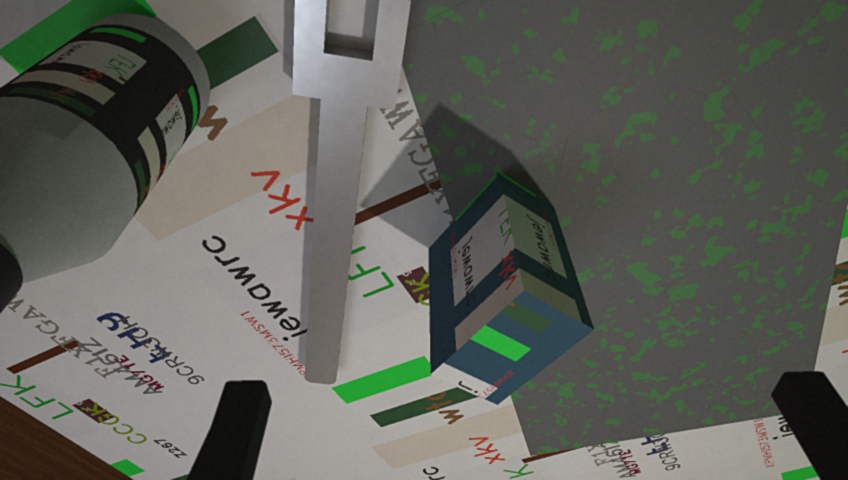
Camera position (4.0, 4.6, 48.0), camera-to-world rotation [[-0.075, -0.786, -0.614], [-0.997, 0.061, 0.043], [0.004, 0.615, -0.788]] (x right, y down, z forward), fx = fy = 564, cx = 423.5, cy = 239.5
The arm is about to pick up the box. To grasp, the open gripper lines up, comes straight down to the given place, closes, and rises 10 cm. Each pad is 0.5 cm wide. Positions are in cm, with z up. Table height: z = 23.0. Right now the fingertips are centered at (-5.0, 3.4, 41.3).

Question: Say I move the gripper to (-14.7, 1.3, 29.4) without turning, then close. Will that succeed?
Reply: Yes
